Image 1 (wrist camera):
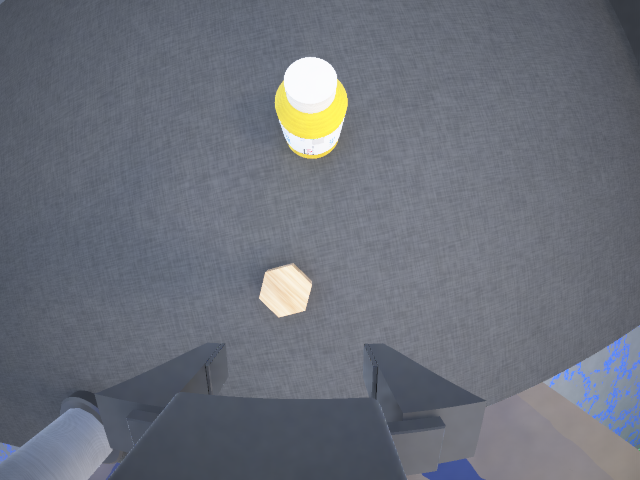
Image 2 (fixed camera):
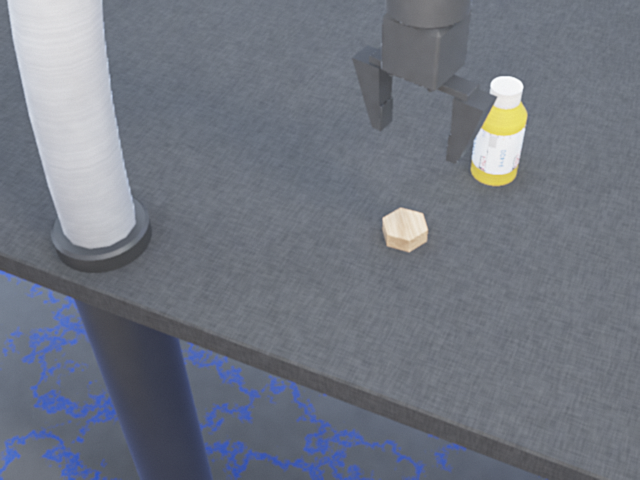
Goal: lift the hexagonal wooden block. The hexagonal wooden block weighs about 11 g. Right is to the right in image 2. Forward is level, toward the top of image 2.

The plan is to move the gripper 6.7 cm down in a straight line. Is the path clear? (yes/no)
yes
